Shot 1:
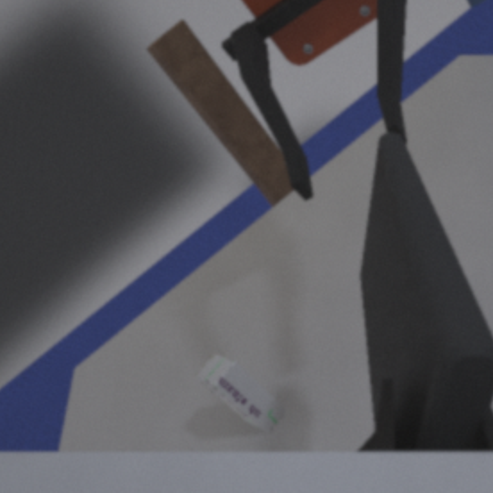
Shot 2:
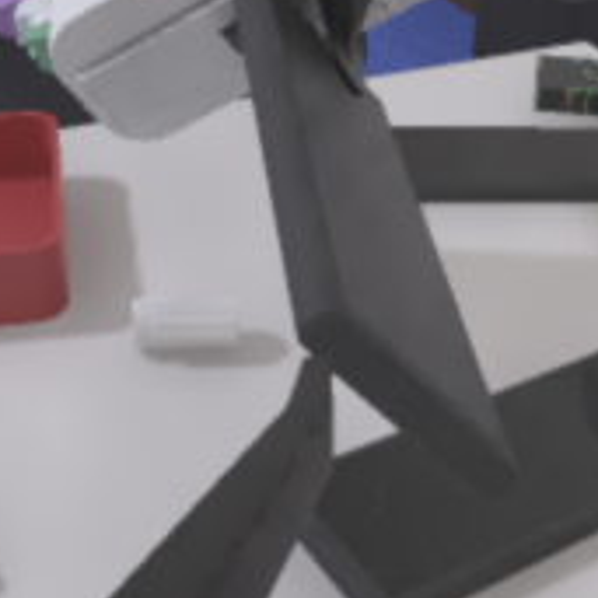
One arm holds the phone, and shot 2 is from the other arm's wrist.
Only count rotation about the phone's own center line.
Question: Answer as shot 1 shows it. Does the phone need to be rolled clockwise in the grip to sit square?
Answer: no
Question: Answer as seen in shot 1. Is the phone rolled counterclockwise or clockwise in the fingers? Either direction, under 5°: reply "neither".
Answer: clockwise
